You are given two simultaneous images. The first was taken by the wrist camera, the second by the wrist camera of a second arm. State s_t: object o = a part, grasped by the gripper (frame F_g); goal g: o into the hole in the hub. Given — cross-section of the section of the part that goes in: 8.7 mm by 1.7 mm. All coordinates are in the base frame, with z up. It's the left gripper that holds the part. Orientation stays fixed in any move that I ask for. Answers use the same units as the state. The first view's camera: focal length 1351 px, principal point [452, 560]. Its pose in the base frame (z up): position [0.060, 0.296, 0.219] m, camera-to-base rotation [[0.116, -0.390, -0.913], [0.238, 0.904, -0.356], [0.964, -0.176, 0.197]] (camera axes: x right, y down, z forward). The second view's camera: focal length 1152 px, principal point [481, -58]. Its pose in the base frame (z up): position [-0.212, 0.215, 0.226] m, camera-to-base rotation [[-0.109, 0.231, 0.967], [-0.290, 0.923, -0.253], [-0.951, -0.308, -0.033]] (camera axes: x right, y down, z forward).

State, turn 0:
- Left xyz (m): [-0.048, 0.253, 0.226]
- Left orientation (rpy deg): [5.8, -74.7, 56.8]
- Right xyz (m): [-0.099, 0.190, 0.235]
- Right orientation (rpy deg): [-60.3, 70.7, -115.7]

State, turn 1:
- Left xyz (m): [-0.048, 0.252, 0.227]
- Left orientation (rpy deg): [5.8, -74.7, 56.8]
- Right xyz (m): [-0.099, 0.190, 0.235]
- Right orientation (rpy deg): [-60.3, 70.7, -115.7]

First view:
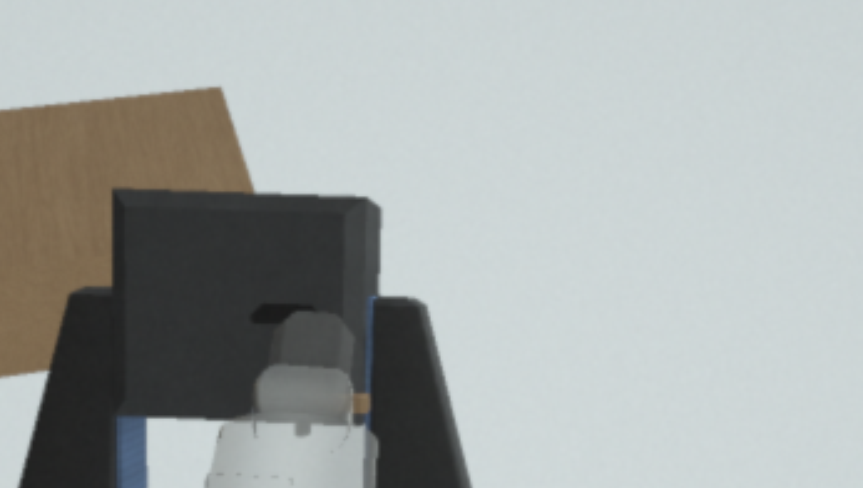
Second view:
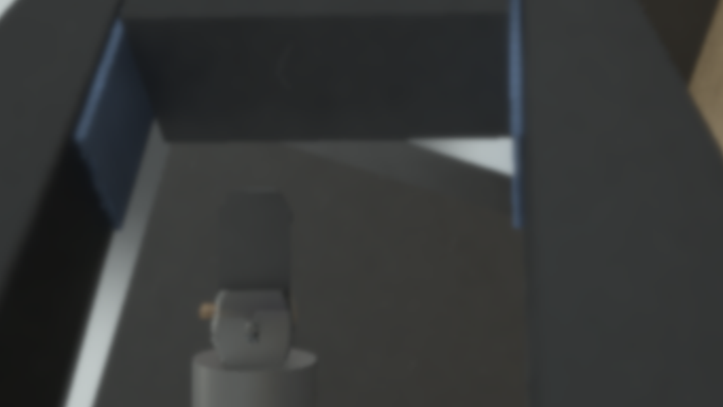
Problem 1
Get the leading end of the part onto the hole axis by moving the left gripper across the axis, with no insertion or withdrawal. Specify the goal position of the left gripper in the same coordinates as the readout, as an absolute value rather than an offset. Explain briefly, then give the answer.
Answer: Now at [-0.048, 0.252, 0.227]
Move by [-0.001, -0.002, -0.007]
x: -0.048 - 0.001 = -0.049
y: 0.252 - 0.002 = 0.250
z: 0.227 - 0.007 = 0.220
Answer: [-0.049, 0.250, 0.220]
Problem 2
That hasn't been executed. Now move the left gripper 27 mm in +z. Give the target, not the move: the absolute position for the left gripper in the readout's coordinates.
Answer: [-0.048, 0.252, 0.254]
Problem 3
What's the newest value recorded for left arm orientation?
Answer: [5.8, -74.7, 56.8]
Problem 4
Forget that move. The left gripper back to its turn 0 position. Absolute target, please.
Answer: [-0.048, 0.253, 0.226]
